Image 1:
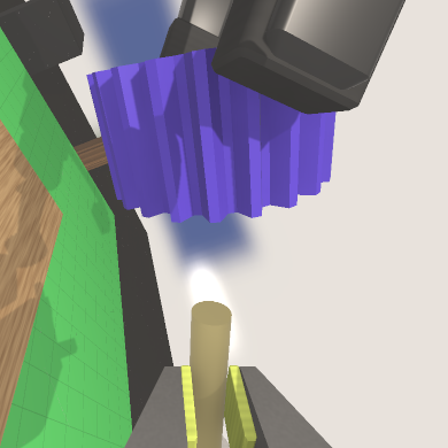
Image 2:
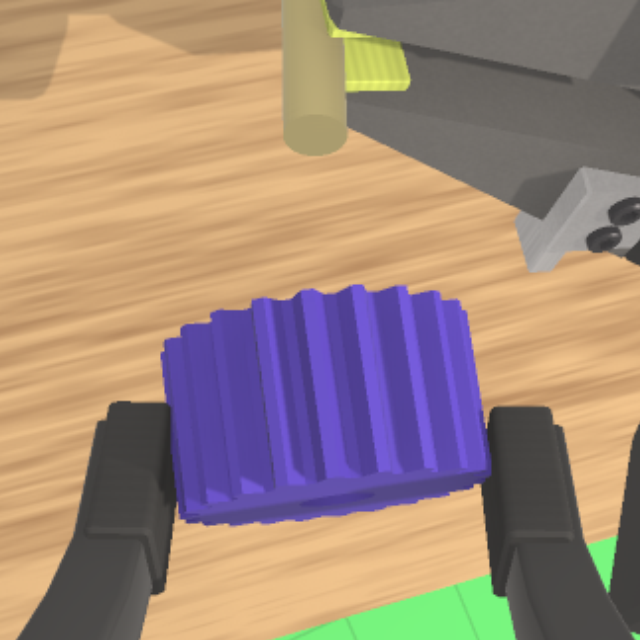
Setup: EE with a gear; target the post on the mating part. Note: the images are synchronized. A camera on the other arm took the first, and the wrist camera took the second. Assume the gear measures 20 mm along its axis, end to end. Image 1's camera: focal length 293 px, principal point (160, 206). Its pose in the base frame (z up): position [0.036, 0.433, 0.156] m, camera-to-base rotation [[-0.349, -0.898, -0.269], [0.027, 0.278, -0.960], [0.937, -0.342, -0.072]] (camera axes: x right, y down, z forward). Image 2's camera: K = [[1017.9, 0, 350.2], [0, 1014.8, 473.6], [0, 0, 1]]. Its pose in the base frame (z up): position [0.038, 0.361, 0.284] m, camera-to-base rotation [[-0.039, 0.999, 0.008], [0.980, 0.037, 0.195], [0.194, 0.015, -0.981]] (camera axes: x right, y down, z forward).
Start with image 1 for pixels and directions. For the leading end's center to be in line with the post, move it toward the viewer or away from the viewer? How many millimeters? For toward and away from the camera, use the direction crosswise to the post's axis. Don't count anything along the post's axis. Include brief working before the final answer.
Image 1: leading end at (215, 173), post at (211, 312)
Image 2: leading end at (314, 339), post at (315, 136)
Let g be the gap along the axis, d the offset away from image 1's camera, and s the offset to the right in image 1
s ≈ -0.7 mm
In image 1 it looks 24.0 mm out along the axis: 0.82 g + 0.58 d = 24.0
In image 2 it looks -0.6 mm across the axis (right is positive): -0.92 d + 0.39 s = -0.6
Solving: g = 29.0 mm, d = 0.4 mm
Answer: Toward, 0.4 mm

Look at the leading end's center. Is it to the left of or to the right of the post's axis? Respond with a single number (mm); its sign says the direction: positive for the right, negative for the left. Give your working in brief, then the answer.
Leading end at (215, 173), post at (211, 312)
Gap along the axis ≈ 29.2 mm
Pushed straight on, it lands at (208, 310)
Its miss has a component of 3.4 px to the left
Scale that way ≈ 4.84 px/mm
Offset = 3.4 / 4.84 = 0.7 mm
Answer: -0.7

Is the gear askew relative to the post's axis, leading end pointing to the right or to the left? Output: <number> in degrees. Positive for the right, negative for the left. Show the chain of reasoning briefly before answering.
Leading end at (215, 173)
10 mm back along its center line: (210, 118)
If it were straight, that would be at (218, 117)
The difference has a component of 7.7 px to the left
At about 5.91 px/mm, that's 7.7 / 5.91 = 1.3 mm
Its tail end leans asin(1.3 / 10) = 7° that way, so its leading end points to the right
Answer: 7

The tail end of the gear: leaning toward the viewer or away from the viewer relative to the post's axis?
Toward

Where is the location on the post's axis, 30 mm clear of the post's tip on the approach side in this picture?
(219, 169)

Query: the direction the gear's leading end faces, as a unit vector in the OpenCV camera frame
[0.16, 0.90, 0.41]

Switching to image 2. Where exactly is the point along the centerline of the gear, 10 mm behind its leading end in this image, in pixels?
(326, 419)

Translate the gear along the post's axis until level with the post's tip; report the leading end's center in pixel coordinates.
(310, 138)

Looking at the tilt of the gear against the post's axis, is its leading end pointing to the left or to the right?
Left

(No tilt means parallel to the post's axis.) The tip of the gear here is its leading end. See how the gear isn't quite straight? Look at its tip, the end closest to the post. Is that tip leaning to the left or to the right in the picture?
Left
